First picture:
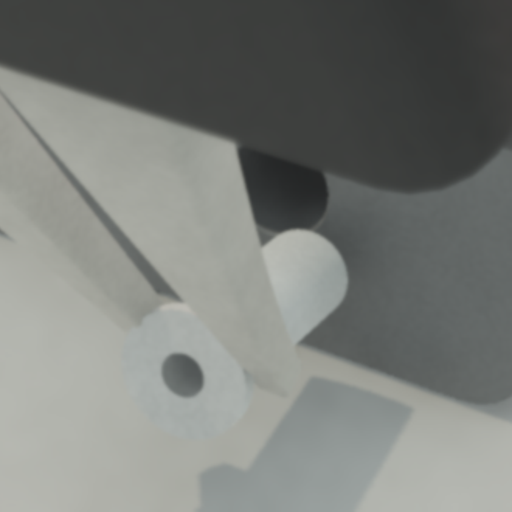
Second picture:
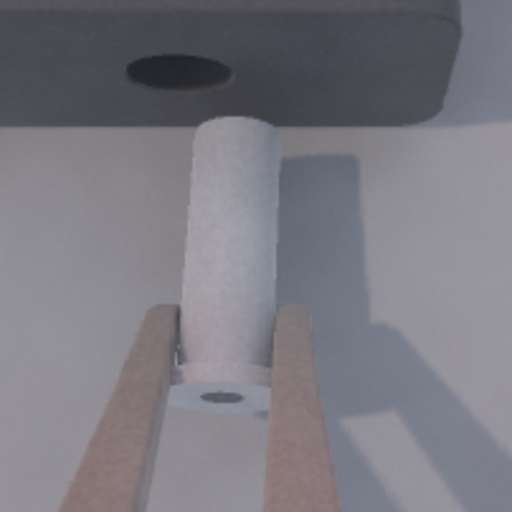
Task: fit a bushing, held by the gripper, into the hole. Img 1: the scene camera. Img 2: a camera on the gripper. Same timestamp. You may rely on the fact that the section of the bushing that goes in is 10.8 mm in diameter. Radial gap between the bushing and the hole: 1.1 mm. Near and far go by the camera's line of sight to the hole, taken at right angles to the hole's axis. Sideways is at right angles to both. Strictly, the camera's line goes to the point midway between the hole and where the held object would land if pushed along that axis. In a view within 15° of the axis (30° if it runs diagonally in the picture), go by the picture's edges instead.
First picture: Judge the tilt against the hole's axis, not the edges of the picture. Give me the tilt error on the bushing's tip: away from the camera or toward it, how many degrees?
Away from the camera, 6°

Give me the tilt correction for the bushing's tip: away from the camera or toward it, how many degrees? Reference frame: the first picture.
Toward the camera, 6°

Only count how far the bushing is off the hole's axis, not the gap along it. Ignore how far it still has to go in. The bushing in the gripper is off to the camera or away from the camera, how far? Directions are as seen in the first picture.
Away from the camera, 2.3 mm.

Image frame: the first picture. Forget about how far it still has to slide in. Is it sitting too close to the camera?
No
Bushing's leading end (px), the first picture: (304, 273)
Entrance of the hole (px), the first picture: (277, 186)
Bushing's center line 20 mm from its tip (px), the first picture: (231, 334)
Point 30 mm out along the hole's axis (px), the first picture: (160, 300)
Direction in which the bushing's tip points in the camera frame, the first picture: [0.50, -0.27, 0.82]
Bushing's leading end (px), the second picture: (237, 135)
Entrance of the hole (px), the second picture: (179, 75)
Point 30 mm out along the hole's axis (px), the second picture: (164, 328)
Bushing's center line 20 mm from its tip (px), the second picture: (228, 293)
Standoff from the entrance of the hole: 5.5 mm
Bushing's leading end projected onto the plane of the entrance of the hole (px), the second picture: (239, 94)
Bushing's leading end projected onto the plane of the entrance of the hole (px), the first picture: (323, 253)

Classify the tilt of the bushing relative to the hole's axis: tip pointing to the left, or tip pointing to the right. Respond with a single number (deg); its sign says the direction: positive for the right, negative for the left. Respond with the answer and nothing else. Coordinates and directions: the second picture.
1

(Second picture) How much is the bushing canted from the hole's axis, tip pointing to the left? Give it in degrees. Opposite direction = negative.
-1
